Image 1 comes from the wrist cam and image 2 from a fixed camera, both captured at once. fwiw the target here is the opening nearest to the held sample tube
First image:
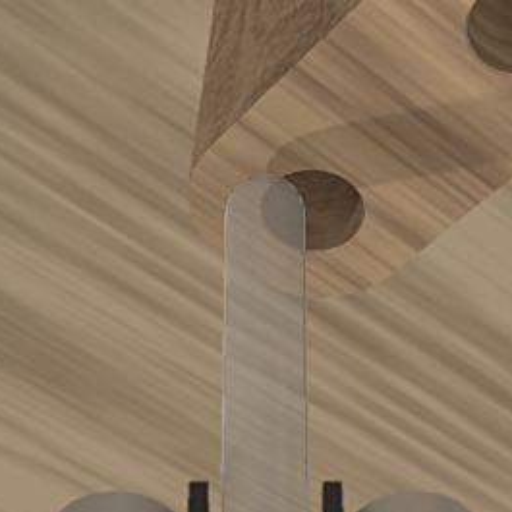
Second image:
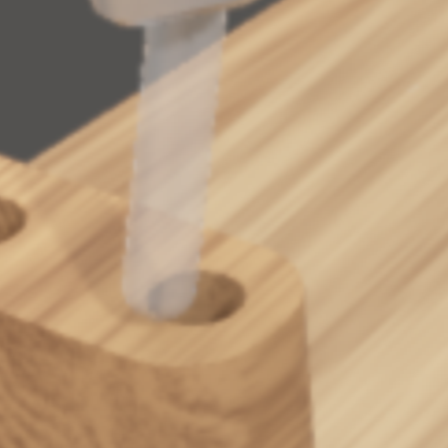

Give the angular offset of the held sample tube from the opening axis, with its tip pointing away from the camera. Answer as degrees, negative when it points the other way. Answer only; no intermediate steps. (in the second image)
-4

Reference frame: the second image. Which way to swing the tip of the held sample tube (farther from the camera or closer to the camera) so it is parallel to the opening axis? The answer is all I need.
farther

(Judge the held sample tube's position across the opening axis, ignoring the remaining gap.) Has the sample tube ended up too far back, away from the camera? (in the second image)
No
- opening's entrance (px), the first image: (312, 213)
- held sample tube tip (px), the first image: (265, 184)
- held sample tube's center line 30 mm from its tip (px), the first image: (265, 427)
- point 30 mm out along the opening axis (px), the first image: (298, 420)
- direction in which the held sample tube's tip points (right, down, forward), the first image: [0.00, -0.86, 0.50]
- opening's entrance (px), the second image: (196, 296)
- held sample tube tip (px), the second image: (156, 315)
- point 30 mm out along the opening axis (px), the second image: (177, 64)
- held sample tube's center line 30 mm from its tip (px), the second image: (181, 72)
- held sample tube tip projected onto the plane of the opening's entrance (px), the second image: (157, 325)
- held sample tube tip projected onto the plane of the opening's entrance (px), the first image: (266, 175)
